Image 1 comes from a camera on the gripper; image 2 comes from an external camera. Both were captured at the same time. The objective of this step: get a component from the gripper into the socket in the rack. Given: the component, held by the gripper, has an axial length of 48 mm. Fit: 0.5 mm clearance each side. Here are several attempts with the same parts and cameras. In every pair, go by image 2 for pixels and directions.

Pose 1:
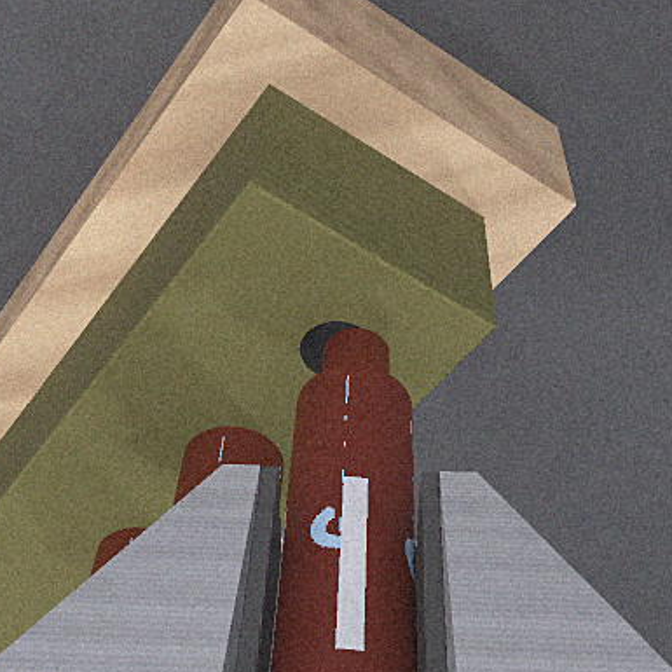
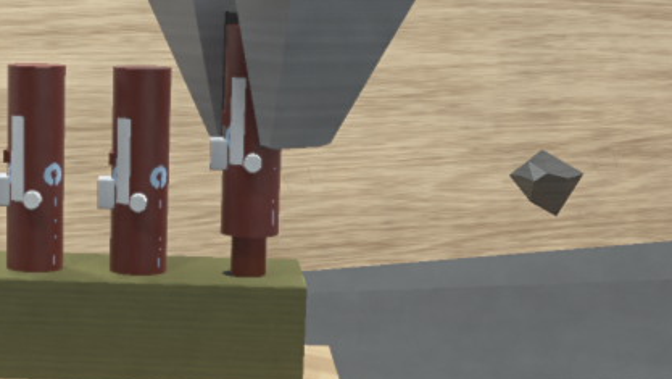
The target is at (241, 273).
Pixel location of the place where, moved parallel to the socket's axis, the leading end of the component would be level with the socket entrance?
(247, 275)
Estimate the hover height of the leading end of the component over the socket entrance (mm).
0 mm

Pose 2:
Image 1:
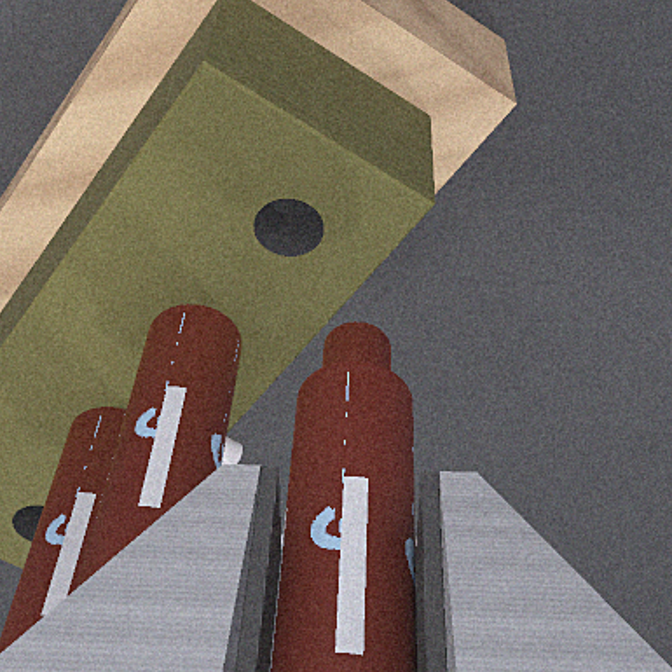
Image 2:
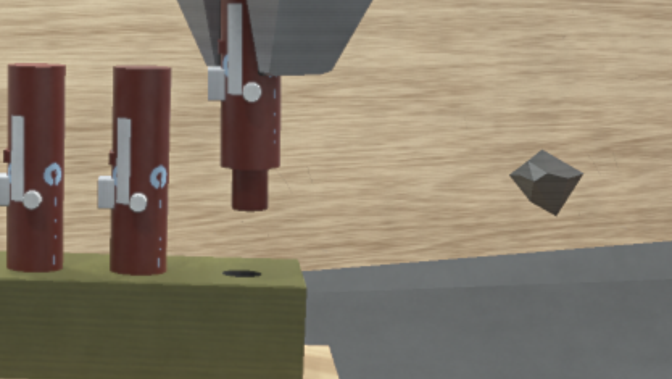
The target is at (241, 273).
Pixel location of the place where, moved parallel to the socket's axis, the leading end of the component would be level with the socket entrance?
(247, 282)
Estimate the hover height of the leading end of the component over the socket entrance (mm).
14 mm

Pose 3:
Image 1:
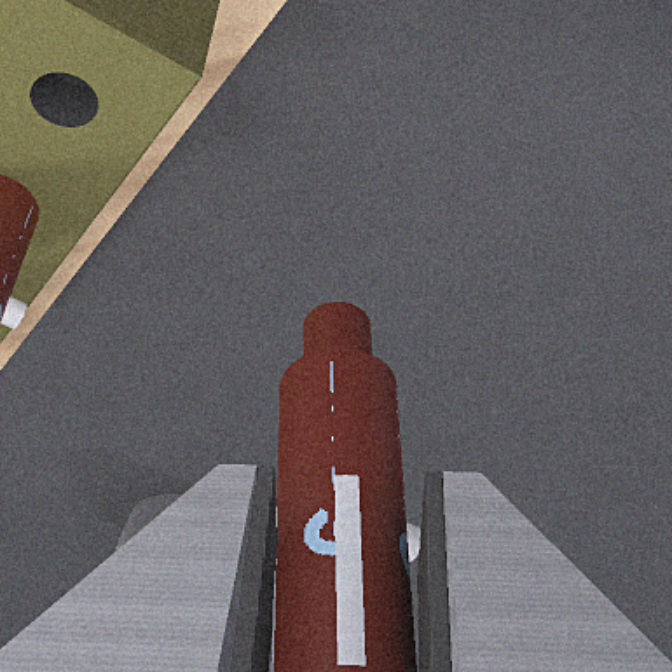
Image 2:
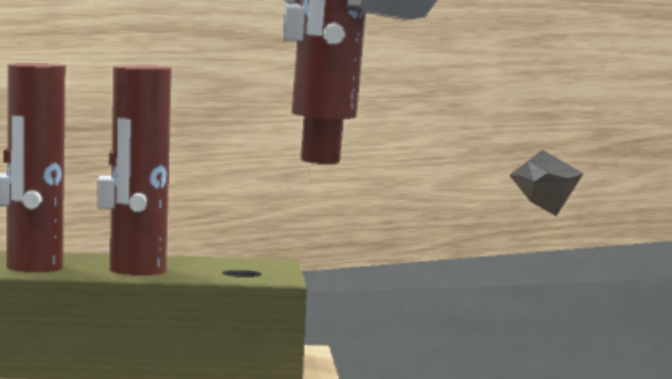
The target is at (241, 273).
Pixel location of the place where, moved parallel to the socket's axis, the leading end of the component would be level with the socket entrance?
(313, 308)
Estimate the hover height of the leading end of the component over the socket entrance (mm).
26 mm
